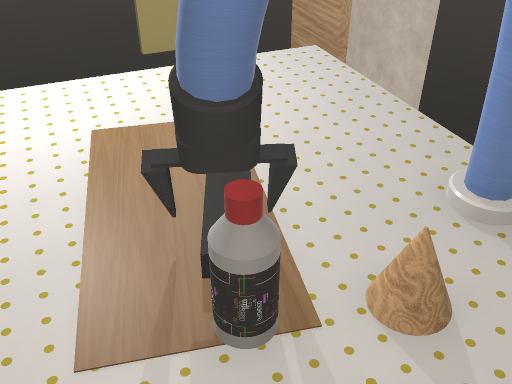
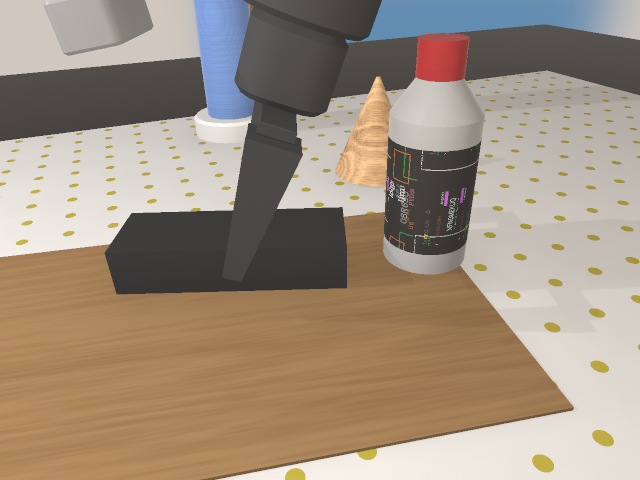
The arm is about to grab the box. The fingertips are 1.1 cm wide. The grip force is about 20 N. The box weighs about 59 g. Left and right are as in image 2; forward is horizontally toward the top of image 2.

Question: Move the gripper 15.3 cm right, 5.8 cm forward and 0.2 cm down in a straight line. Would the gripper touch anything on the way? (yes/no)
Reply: yes
